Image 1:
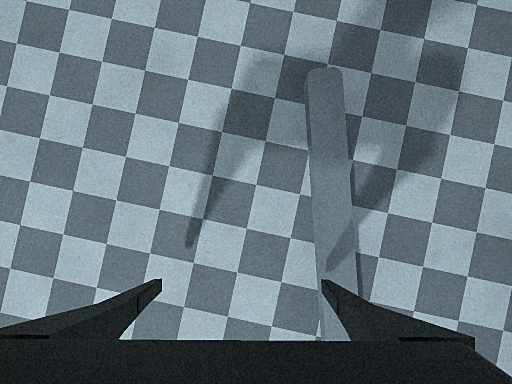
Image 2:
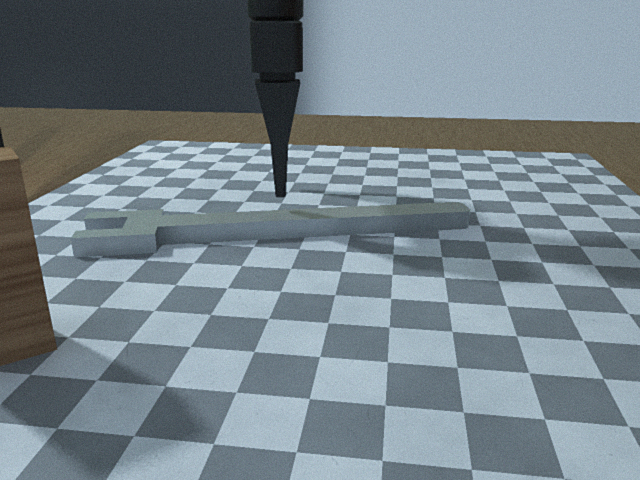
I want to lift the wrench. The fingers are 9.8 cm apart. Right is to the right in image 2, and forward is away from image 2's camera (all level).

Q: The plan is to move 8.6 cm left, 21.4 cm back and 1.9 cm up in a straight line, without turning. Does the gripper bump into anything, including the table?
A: No.
